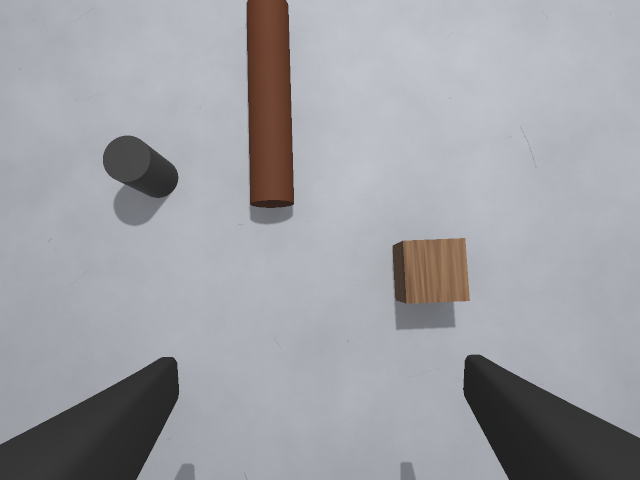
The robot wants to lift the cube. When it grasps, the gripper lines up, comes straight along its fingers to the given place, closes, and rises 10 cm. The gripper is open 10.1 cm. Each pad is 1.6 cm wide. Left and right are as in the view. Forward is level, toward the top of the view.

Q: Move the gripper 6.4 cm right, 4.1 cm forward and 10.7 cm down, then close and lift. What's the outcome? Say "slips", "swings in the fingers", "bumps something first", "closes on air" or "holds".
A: holds

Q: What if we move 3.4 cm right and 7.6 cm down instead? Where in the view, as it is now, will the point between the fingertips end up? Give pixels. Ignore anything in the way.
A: (384, 343)

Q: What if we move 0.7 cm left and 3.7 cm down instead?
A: (305, 356)
